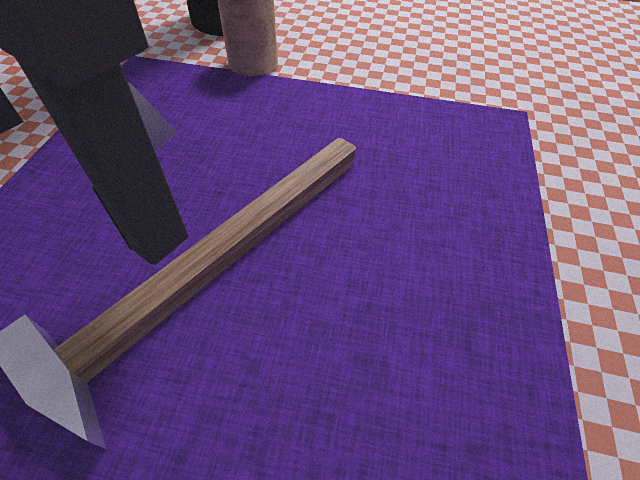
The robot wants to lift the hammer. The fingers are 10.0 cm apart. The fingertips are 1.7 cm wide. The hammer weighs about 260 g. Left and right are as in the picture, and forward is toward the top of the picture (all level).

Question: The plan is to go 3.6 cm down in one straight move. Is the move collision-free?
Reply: Yes.
